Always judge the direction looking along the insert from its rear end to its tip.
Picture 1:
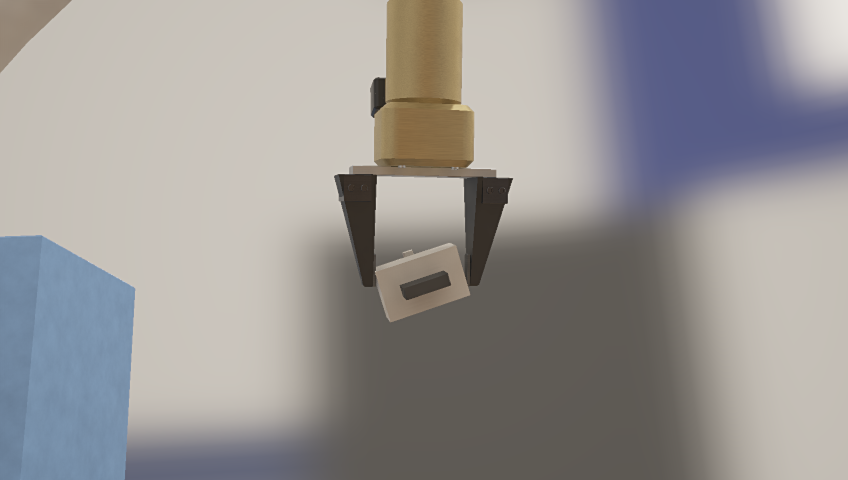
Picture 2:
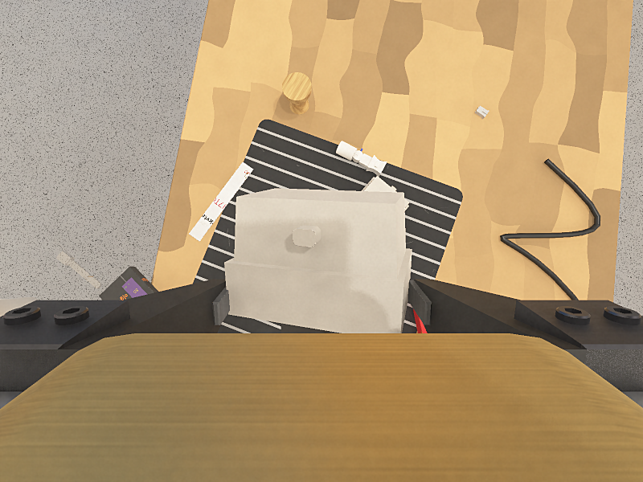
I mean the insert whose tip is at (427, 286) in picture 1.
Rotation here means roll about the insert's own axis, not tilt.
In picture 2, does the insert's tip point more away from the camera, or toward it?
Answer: away

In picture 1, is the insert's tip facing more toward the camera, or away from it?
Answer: toward

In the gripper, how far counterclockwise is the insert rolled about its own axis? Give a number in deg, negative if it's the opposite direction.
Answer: -18.0
